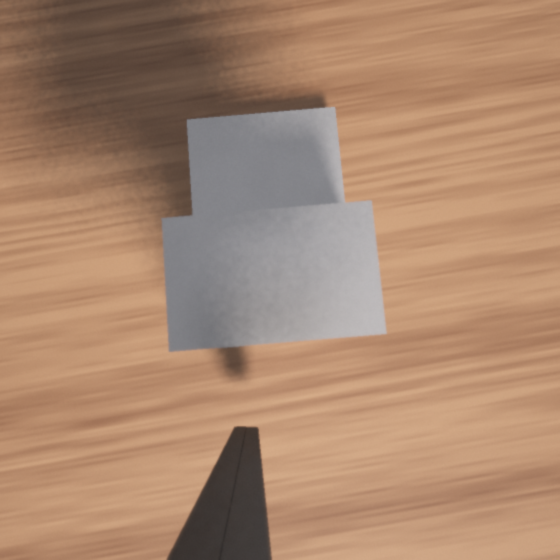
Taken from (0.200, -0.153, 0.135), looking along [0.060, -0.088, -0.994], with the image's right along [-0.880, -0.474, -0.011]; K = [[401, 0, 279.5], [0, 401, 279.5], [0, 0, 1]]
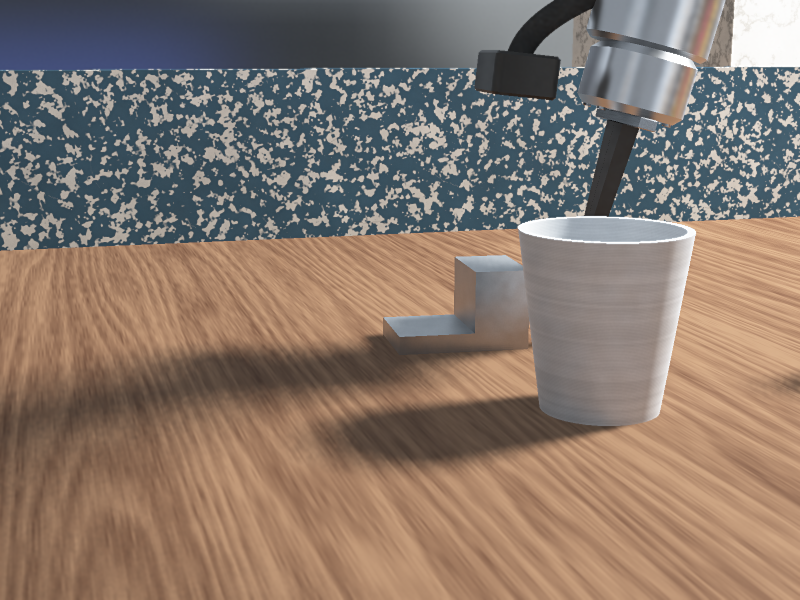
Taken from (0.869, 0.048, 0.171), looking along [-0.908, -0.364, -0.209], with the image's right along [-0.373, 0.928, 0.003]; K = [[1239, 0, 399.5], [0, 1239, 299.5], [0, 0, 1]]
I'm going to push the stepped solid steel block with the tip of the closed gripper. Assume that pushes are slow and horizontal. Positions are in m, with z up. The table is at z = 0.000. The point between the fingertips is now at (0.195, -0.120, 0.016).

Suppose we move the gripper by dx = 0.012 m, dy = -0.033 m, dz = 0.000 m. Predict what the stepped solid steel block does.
It slides along with almost no turn.

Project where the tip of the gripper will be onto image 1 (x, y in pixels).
(263, 314)

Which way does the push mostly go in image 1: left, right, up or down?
up

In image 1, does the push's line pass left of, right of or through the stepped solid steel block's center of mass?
Through it

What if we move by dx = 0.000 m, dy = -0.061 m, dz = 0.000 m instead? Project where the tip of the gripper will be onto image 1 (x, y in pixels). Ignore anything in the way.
(344, 249)

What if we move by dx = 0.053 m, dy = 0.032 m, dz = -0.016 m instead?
(61, 430)
